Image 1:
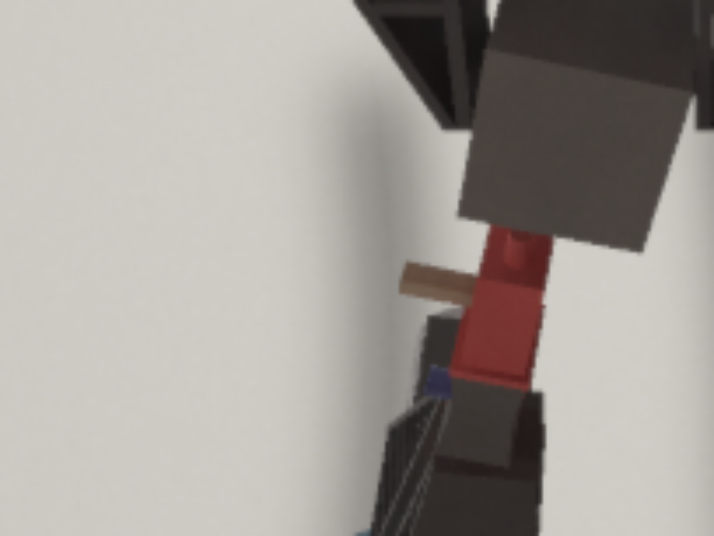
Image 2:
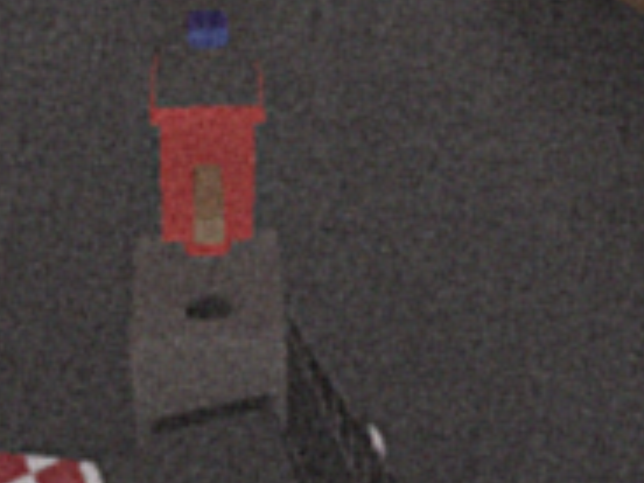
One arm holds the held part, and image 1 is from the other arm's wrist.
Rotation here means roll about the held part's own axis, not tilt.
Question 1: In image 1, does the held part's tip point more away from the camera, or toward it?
toward
